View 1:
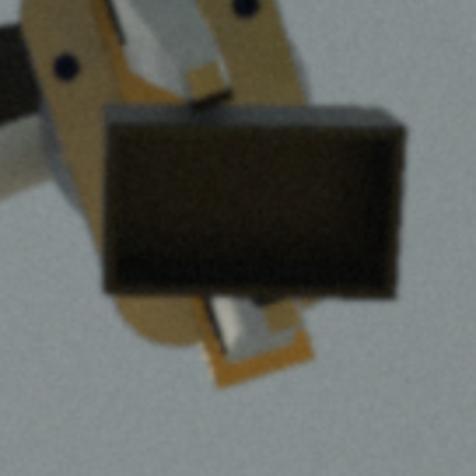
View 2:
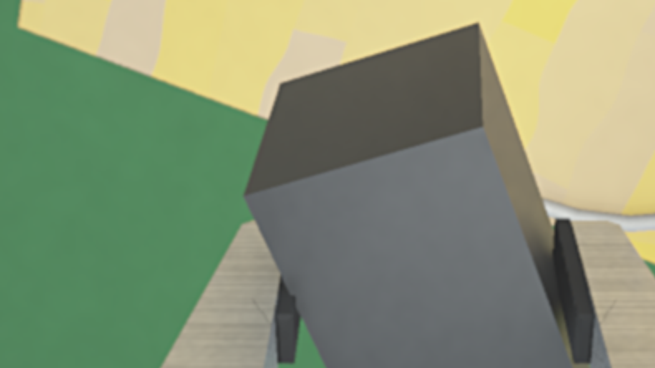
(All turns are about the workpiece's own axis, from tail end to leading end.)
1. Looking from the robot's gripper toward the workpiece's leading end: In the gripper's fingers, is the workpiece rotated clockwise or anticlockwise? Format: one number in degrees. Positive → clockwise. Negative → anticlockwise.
-20
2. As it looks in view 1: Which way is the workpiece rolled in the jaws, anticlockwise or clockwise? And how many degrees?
20 deg clockwise
